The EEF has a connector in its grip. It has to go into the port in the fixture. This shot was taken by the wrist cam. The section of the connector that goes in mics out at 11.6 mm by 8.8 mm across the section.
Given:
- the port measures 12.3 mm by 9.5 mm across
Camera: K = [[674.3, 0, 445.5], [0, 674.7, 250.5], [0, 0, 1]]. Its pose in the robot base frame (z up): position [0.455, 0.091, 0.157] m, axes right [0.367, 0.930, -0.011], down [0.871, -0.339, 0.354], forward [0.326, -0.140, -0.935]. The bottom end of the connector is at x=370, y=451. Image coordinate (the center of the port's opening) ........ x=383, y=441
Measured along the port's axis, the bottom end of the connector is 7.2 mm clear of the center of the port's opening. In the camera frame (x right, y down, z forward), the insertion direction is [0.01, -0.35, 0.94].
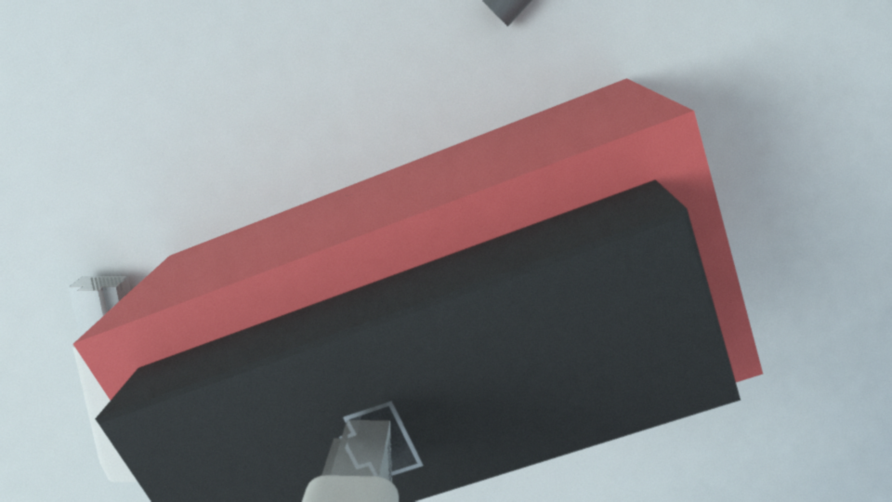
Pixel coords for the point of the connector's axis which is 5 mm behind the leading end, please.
x=365, y=472
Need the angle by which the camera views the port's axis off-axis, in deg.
37°
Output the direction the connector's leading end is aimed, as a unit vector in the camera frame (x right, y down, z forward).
[0.03, -0.33, 0.94]
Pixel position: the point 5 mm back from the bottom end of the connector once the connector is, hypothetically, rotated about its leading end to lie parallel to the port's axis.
x=366, y=472
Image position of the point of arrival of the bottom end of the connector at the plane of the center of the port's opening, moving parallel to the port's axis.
x=375, y=424
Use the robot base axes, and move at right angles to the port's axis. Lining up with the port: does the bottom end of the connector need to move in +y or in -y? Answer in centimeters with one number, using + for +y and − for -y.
0.0
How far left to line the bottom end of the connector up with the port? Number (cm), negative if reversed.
-0.2
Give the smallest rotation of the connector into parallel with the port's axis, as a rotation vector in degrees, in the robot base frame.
[-1, 2, 0]
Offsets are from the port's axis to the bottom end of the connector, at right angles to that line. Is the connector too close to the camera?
Yes.
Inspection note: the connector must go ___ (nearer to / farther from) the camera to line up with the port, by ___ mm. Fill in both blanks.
Farther from, 3 mm
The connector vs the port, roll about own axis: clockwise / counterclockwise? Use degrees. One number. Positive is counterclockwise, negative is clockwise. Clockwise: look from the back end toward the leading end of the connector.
-22
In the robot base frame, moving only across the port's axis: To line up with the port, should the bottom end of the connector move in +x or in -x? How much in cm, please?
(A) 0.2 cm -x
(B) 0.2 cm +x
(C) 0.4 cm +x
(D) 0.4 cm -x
C
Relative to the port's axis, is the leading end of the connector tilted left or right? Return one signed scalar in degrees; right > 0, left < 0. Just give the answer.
2
